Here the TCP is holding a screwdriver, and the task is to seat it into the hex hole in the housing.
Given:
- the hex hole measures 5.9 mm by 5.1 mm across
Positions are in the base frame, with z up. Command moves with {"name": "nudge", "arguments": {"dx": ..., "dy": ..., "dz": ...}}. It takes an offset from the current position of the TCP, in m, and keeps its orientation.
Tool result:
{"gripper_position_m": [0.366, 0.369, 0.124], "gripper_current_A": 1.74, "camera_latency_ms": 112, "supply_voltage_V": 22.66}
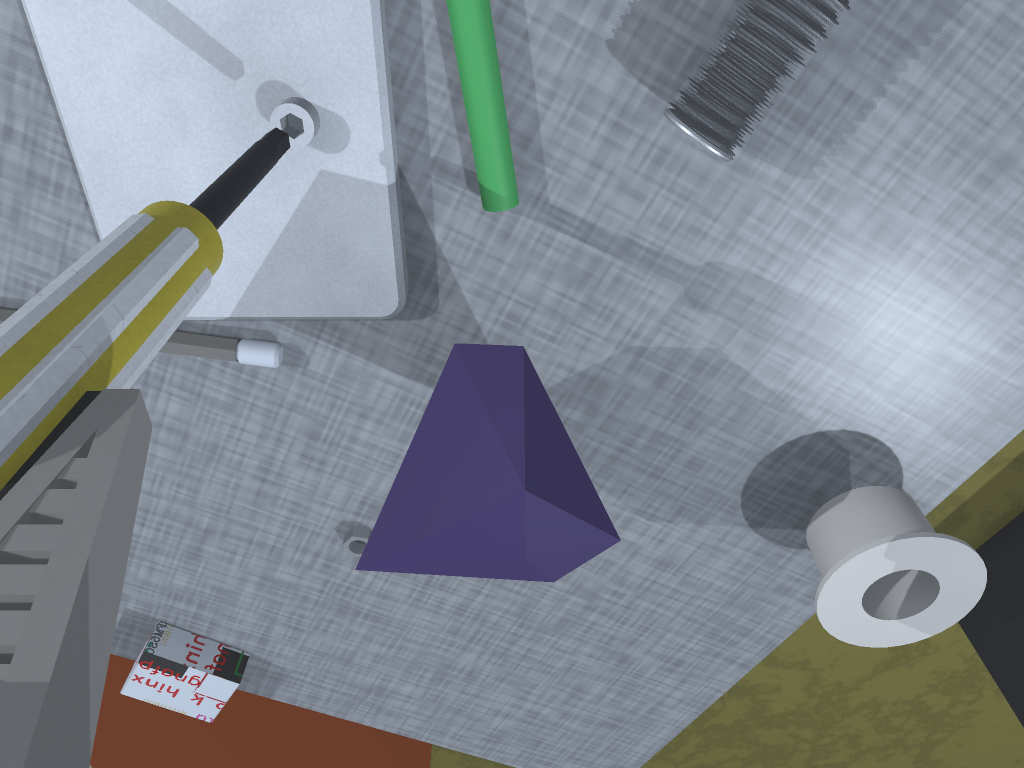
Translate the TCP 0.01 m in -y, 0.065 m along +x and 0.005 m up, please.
{"name": "nudge", "arguments": {"dx": 0.065, "dy": -0.010, "dz": 0.005}}
